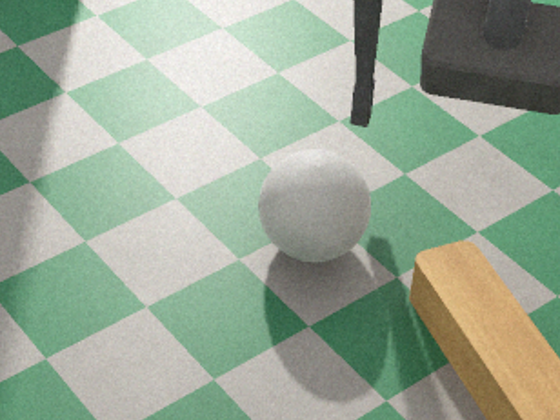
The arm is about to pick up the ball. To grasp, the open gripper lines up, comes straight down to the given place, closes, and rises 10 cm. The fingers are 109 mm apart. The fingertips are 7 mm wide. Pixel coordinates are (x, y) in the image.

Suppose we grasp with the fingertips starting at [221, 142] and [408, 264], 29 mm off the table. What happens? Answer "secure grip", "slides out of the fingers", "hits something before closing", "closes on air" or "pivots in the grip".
secure grip
